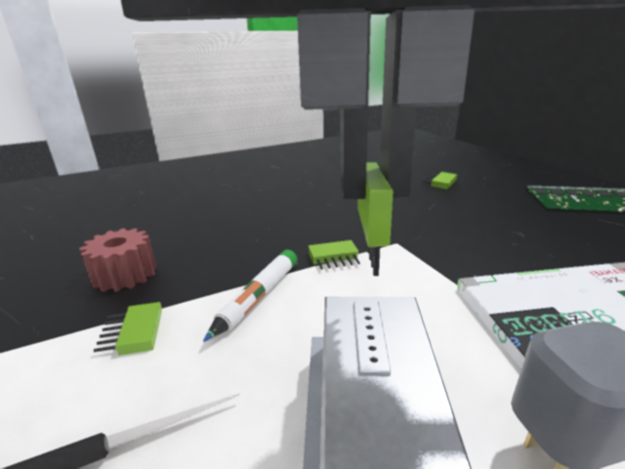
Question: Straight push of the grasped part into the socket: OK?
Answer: Not yet. Swing the grasped part's top 3 deg toward the camera, pivoting on its lower end. Shift the grasped part 1.4 mm right and 7.3 mm toward the camera. Then push it straight in.
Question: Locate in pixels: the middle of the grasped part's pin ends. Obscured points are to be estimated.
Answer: (370, 255)
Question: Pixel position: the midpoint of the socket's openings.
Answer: (370, 331)
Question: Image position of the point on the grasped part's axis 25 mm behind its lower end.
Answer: (373, 182)
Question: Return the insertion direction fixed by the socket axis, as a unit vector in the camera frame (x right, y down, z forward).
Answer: [0.01, 0.88, 0.47]
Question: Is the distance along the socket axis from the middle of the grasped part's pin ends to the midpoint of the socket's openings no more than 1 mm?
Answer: No
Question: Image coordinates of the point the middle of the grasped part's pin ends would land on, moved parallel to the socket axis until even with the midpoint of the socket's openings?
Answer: (367, 317)
